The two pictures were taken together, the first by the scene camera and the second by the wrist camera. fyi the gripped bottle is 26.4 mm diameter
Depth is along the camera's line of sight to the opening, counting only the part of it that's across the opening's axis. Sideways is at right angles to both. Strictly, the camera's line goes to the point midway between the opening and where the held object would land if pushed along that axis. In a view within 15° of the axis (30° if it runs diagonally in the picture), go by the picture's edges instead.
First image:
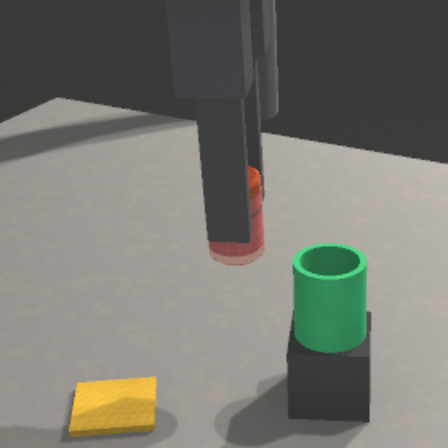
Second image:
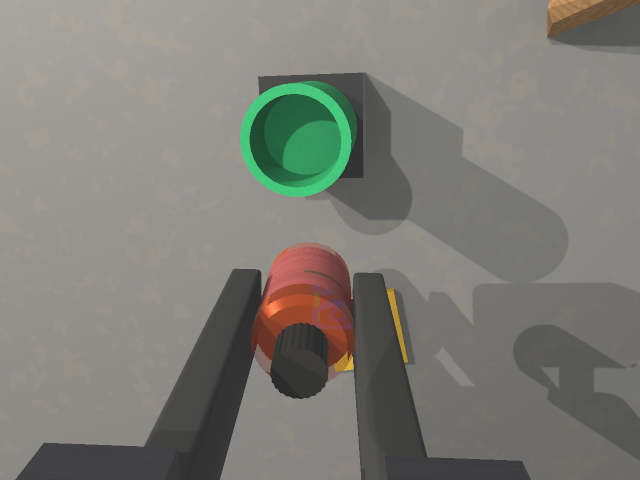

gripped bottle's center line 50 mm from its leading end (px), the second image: (300, 362)
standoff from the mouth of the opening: 5.1 mm
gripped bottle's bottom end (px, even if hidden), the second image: (309, 277)
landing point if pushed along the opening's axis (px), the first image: (237, 262)
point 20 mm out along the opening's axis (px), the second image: (283, 151)
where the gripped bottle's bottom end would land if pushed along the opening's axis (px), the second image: (311, 272)
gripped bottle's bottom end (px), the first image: (237, 252)
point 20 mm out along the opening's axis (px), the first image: (329, 223)
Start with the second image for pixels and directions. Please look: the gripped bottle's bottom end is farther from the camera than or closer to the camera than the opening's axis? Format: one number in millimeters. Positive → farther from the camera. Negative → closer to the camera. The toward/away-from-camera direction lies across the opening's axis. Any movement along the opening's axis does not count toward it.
36.1
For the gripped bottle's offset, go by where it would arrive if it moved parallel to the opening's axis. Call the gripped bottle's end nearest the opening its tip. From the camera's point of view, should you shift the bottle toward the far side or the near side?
The near side
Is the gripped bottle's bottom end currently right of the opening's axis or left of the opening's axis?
right
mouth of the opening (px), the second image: (294, 142)
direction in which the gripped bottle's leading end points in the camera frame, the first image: [0.05, 0.88, 0.47]
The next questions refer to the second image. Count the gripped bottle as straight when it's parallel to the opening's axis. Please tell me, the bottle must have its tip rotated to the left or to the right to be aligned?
To the right.
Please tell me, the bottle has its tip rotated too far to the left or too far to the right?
Too far to the left.
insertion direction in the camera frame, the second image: [0.12, -0.31, 0.94]
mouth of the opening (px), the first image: (329, 260)
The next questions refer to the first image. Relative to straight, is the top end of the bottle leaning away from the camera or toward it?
It leans 5.1 degrees toward the camera.
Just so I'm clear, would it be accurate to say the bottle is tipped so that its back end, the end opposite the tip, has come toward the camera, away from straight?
Yes
